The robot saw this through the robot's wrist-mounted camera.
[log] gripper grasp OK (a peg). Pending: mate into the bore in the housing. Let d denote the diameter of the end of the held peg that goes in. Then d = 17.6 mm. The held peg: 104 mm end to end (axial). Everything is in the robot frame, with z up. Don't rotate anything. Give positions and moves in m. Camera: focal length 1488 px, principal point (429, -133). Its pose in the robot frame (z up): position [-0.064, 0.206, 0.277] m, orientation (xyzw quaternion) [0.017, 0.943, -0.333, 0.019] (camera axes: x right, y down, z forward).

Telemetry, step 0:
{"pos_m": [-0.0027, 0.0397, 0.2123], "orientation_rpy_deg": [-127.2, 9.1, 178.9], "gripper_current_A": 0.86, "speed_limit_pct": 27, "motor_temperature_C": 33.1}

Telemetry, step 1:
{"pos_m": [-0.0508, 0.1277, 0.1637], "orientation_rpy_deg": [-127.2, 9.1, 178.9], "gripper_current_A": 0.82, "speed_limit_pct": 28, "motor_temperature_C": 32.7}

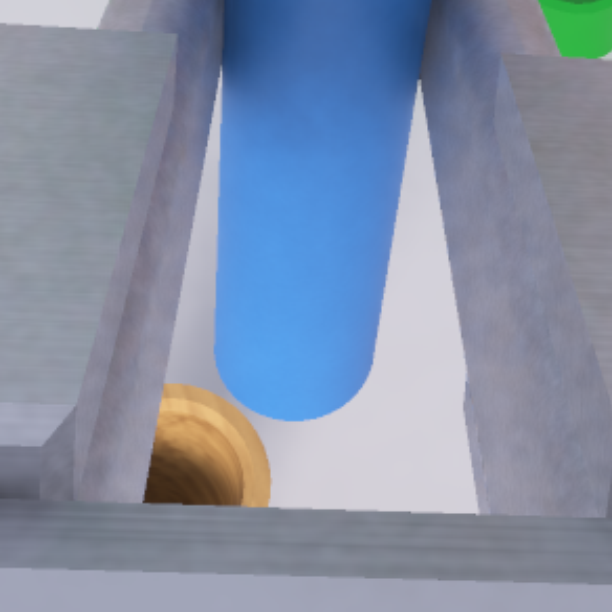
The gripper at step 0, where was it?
[-0.0027, 0.0397, 0.2123]
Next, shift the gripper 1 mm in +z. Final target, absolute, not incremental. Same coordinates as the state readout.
[-0.0508, 0.1277, 0.1647]
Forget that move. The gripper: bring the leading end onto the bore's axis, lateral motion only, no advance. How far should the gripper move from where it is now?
[0.0075, -0.0006, 0.0025]
